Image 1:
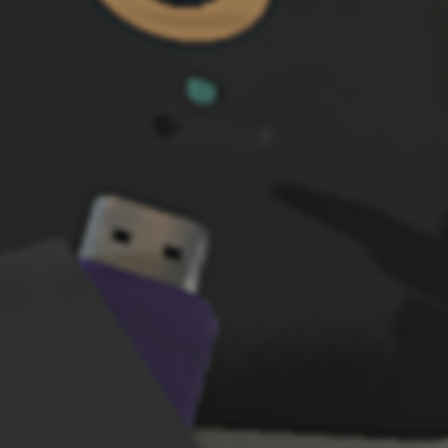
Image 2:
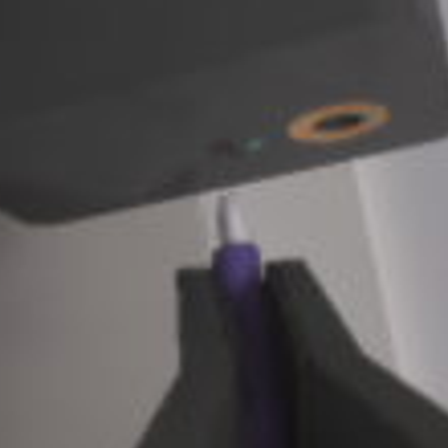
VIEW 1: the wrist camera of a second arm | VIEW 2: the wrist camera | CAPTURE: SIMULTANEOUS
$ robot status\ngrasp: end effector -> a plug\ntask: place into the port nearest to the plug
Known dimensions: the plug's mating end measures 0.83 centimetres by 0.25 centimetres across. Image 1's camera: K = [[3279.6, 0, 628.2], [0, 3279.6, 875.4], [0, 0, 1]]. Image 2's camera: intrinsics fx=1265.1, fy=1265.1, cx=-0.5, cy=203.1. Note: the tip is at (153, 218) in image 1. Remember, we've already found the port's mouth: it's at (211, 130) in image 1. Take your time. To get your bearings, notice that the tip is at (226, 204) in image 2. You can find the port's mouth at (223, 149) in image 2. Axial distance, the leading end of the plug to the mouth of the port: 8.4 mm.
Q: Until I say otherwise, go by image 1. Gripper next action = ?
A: Twist the plug 21 deg counterclockwise, as seen from its back end. Move the plug 2.6 mm right and 0.8 mm toward the camera. Then push it straight in.
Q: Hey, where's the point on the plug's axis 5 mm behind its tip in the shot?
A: (138, 274)
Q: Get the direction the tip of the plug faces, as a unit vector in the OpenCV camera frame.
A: [0.14, -0.87, 0.48]
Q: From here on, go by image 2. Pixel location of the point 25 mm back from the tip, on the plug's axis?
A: (251, 394)
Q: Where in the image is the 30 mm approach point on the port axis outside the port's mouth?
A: (257, 371)
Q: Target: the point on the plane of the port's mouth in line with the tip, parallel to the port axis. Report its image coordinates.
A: (217, 144)
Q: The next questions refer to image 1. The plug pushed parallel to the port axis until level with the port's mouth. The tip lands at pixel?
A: (174, 128)
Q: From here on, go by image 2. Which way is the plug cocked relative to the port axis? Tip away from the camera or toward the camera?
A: Away
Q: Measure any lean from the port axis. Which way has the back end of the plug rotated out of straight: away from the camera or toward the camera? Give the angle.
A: Toward the camera, 2°
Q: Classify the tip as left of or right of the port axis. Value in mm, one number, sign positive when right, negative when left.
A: -0.6
